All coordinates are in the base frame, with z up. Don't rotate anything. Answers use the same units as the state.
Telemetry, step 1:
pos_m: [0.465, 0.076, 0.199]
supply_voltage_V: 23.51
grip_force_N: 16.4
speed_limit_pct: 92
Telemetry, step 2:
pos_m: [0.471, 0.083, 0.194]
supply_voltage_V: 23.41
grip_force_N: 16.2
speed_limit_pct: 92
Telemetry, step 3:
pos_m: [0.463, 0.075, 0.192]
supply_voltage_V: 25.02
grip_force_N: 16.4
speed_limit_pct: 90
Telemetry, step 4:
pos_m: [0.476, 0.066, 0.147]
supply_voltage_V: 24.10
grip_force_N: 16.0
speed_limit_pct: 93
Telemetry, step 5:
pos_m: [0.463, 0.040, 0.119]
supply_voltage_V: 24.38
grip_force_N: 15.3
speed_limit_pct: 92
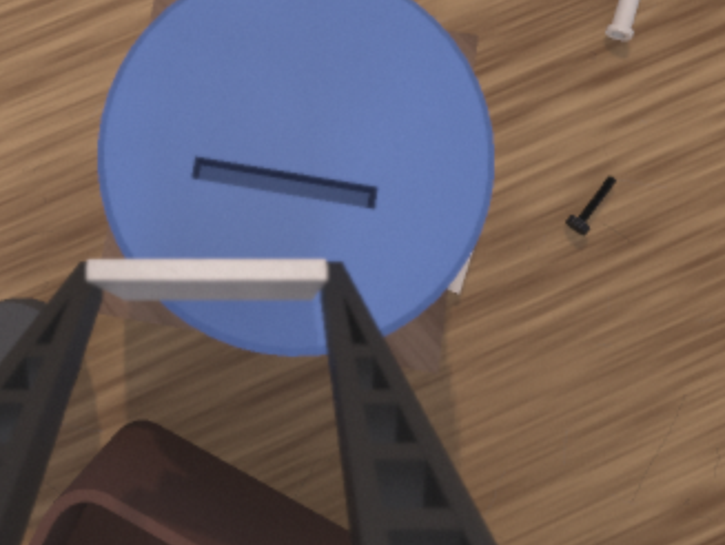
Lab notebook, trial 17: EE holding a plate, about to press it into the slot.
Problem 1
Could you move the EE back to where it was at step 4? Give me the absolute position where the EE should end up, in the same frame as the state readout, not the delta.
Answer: [0.476, 0.066, 0.147]
